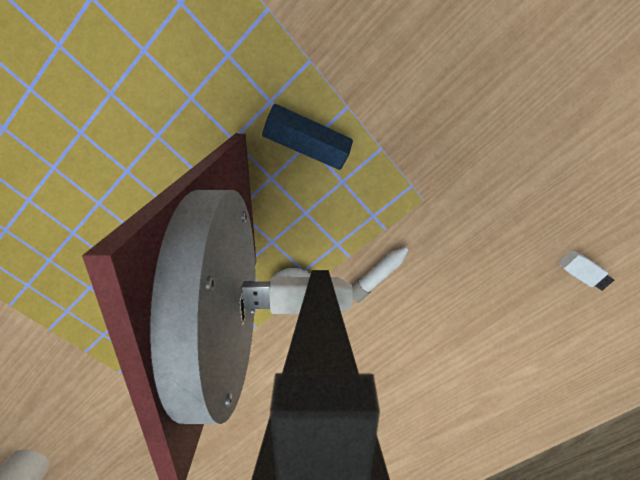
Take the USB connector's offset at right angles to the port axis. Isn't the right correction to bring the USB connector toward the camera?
No
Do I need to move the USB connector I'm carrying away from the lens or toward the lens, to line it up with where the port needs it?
I need to move it away from the lens.
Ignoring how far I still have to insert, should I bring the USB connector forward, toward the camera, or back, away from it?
I should bring it back.
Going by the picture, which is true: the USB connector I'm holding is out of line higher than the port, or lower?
higher
